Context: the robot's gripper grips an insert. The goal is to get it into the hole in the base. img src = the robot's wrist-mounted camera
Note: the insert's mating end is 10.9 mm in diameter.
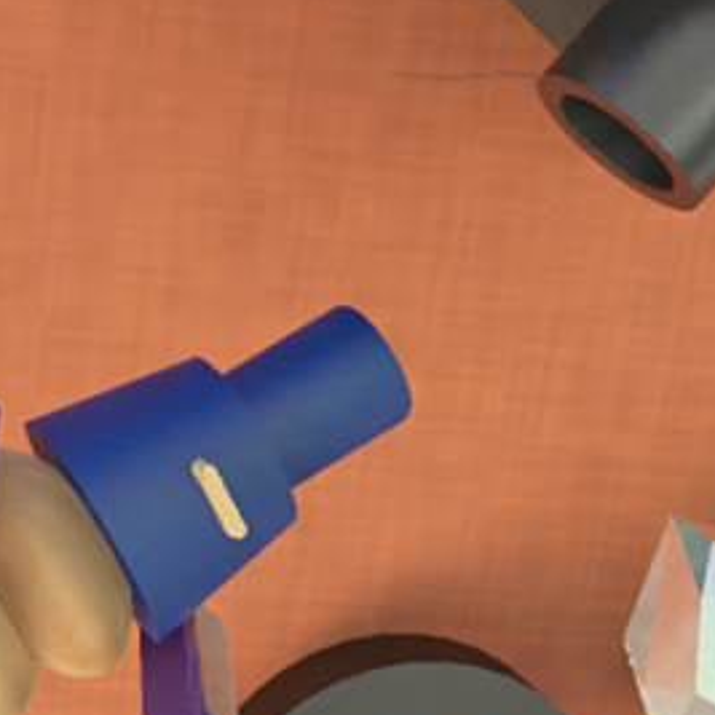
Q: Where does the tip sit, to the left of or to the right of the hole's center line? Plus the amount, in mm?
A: Left, 2.6 mm

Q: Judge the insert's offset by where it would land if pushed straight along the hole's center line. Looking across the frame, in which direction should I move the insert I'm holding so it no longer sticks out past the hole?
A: To the right.

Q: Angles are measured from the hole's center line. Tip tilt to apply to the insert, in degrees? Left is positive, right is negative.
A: +16°

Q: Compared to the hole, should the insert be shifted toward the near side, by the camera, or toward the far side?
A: Toward the far side, 1.2 mm.

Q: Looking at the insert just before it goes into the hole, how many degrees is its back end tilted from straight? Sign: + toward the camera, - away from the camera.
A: +14°

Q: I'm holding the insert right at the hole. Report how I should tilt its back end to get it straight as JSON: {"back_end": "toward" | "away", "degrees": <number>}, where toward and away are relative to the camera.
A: {"back_end": "away", "degrees": 14}

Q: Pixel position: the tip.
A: [374, 360]

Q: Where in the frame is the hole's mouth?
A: [615, 143]

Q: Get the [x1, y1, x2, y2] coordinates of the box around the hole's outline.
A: [560, 96, 672, 190]

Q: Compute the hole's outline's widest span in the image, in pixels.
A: 142 px

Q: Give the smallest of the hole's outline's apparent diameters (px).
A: 39 px

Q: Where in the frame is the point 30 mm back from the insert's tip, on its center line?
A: [57, 552]

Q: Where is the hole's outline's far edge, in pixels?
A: [602, 157]

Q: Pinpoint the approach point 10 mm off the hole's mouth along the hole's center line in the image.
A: [525, 242]

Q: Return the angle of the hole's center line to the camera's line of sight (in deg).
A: 75°

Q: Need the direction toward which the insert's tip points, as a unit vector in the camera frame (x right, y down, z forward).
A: [0.85, -0.52, 0.05]

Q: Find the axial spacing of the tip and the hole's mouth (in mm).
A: 24.8 mm

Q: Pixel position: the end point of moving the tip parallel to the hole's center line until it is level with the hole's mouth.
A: [592, 119]

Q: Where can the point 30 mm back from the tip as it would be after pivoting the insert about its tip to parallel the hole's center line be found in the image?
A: [127, 633]

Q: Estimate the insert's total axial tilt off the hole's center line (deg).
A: 21°

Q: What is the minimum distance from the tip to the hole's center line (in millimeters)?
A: 2.9 mm
